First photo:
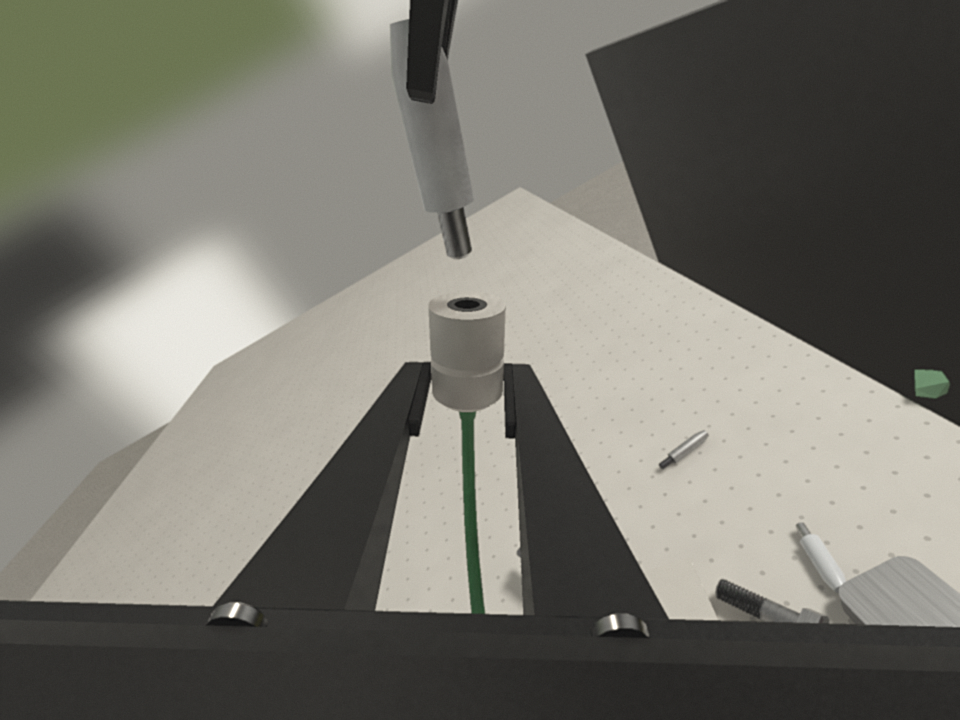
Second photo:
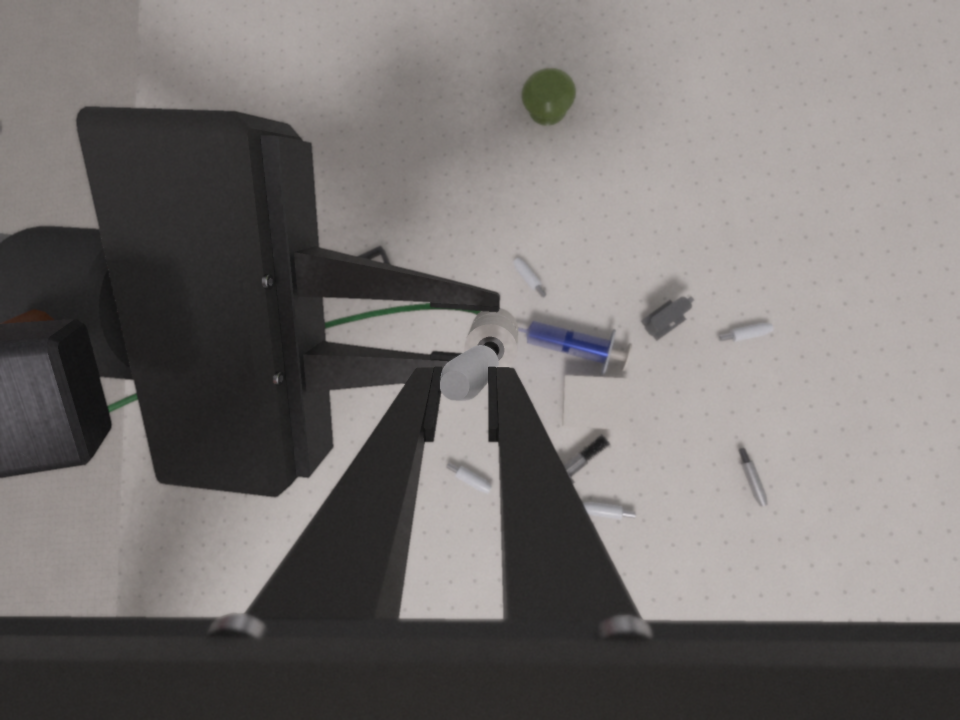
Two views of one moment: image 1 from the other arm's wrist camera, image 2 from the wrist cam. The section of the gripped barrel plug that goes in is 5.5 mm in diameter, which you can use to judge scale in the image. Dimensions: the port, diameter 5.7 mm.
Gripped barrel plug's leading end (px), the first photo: (460,255)
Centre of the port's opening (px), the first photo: (467,304)
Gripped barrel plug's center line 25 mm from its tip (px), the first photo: (432,127)
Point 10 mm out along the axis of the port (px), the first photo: (466,260)
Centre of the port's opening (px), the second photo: (490,349)
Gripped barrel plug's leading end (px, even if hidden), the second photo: (487,357)
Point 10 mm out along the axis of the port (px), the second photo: (488,360)
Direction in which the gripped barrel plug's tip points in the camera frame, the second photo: [0.19, -0.15, 0.97]
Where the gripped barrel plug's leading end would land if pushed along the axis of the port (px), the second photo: (490,345)
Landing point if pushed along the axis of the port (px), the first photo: (460,304)
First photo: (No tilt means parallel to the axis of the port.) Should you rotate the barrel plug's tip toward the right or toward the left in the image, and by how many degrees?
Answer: Toward the left, 11°
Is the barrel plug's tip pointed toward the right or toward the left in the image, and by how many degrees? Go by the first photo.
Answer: Toward the right, 11°
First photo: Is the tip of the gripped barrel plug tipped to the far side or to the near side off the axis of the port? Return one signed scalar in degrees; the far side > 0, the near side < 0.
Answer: +6
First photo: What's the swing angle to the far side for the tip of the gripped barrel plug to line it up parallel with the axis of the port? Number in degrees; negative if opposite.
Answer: -6
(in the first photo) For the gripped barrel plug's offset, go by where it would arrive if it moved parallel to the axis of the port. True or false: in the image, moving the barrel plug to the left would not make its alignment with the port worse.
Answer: False
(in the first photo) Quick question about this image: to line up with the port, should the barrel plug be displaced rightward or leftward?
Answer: It should be displaced rightward.
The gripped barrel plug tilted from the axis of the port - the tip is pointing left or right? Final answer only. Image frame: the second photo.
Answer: Right
